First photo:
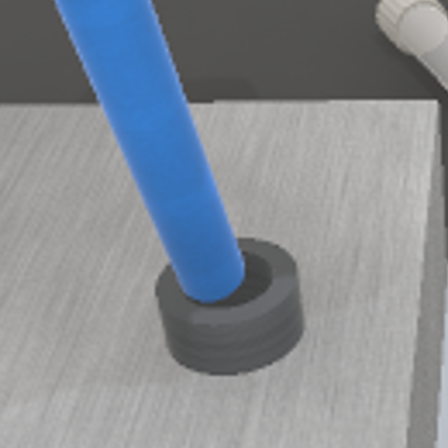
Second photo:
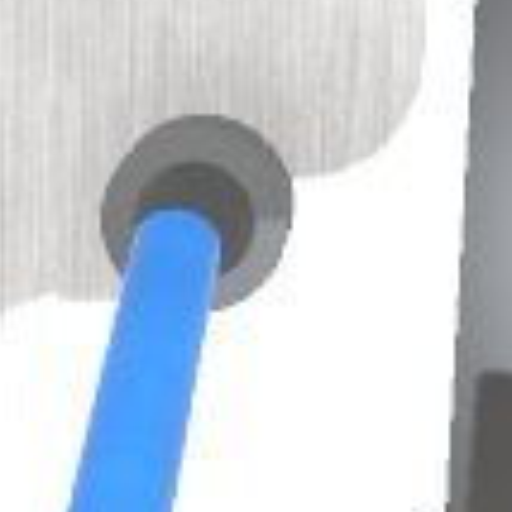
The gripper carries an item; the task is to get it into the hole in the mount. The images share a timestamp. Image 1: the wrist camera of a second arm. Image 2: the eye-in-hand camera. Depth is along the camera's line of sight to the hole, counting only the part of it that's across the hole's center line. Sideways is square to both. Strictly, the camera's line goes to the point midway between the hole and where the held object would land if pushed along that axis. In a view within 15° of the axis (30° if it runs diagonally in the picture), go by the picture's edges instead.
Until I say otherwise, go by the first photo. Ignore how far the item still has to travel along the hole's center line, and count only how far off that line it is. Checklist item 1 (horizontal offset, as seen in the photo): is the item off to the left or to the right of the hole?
Left
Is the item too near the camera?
Yes
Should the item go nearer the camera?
No
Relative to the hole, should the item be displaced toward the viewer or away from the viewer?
Away from the viewer
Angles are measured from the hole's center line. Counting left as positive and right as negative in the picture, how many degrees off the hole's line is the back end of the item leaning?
6°
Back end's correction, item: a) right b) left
a
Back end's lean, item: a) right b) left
b
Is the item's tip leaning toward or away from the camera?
It's leaning away from the camera.
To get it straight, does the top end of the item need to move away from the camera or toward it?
Away
